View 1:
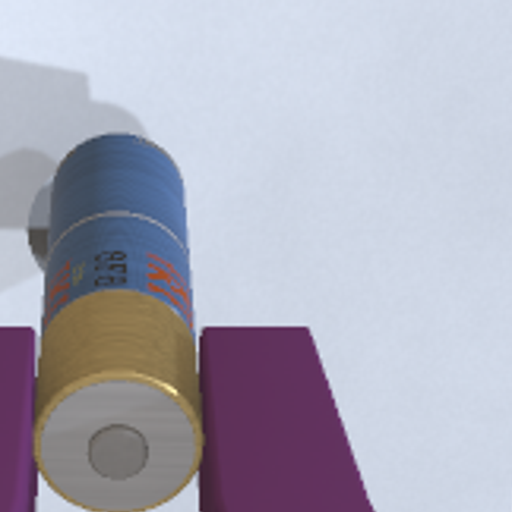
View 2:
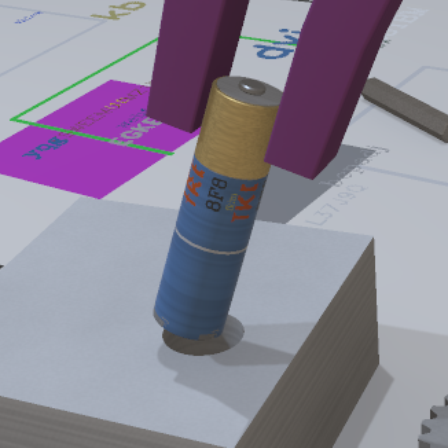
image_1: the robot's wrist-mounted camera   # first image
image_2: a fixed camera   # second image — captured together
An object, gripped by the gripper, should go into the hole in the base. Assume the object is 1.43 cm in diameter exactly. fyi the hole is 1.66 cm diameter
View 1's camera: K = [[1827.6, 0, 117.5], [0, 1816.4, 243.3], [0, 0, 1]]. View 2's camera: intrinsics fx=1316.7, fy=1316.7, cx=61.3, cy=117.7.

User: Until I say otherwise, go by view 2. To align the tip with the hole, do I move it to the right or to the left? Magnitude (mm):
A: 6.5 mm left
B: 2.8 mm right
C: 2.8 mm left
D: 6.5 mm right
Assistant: B

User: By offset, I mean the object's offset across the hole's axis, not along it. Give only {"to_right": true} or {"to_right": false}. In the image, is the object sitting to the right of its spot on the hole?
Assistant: {"to_right": false}

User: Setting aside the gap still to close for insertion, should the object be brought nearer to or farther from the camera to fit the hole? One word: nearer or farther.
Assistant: farther

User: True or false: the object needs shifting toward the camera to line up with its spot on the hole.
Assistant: False
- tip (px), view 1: [117, 192]
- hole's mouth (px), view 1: [99, 224]
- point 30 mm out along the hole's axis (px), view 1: [185, 316]
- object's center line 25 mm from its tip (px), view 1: [117, 303]
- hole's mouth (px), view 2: [203, 332]
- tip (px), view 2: [187, 321]
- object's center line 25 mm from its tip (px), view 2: [218, 210]
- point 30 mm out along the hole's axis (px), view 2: [189, 200]
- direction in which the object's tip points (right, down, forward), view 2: [-0.19, 0.90, 0.39]
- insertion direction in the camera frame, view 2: [0.13, 0.92, 0.38]
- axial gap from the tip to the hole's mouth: 5.9 mm
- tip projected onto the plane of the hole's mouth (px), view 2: [190, 346]
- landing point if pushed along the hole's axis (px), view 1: [102, 177]

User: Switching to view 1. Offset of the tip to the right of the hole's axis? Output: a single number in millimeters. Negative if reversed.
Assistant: 0.4

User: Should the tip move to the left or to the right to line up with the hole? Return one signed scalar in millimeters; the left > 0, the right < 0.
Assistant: 0.4
